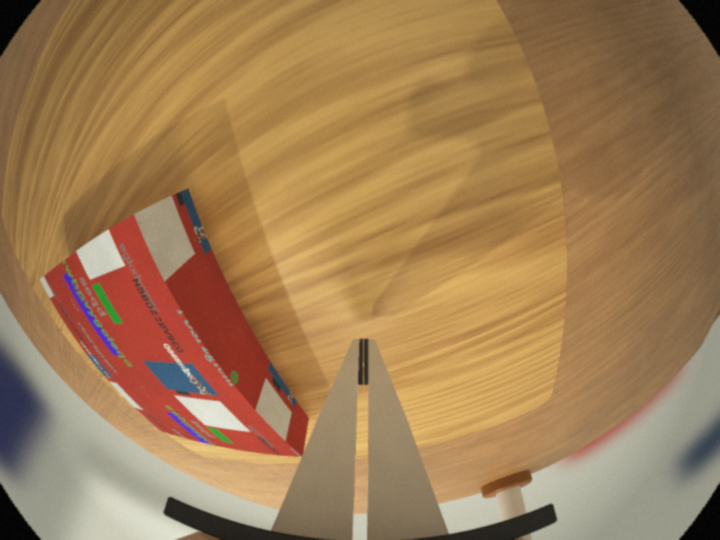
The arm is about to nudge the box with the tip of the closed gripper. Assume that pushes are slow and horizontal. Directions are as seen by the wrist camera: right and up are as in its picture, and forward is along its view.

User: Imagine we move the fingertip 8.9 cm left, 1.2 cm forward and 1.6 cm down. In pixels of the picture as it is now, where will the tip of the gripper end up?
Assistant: (187, 355)

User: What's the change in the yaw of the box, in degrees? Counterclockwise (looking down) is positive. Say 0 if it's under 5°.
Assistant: 0

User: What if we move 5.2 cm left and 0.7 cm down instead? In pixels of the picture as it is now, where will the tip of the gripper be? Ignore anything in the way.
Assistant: (237, 353)

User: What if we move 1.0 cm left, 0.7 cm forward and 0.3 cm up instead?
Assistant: (338, 329)

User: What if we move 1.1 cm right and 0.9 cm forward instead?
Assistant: (389, 335)
